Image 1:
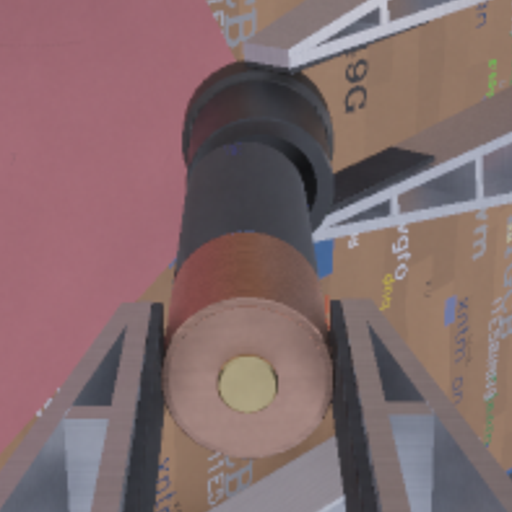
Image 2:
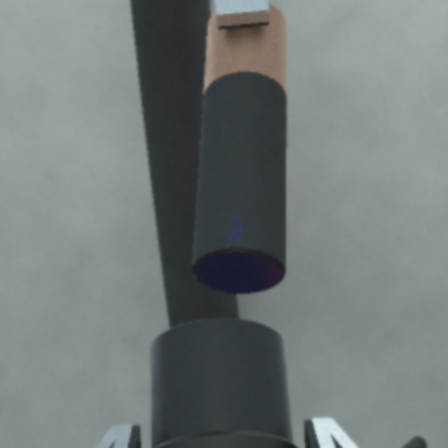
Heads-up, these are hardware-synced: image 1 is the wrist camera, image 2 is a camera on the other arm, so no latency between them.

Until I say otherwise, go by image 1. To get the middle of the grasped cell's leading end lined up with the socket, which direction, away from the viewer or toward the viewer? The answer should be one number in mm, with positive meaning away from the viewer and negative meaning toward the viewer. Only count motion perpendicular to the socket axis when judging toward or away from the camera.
4.9
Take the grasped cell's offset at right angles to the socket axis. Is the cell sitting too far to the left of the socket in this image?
Yes
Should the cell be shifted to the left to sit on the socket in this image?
No
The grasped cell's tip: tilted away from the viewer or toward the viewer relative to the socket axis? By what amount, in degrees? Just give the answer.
5° away
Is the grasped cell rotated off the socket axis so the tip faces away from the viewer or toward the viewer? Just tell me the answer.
Away
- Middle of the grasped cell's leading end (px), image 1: (245, 198)
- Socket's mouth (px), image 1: (260, 187)
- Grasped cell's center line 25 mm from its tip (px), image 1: (245, 253)
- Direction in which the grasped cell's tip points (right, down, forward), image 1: [0.02, -0.23, 0.97]
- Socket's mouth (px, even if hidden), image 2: (216, 347)
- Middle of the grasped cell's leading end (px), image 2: (238, 273)
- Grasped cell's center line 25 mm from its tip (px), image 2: (242, 168)
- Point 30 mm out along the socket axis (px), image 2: (209, 210)
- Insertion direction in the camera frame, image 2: [0.04, 0.87, -0.49]
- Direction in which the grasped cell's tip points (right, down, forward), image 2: [-0.05, 0.88, -0.48]
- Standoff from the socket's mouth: 16.5 mm
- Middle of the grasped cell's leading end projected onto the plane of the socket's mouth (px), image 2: (244, 350)
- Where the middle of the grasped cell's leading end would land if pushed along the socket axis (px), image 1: (244, 160)
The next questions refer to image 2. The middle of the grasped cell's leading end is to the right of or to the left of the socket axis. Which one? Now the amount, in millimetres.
5.0 mm right
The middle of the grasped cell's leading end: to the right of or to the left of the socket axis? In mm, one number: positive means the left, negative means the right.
-5.0
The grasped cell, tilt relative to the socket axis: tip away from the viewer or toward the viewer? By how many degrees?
0°
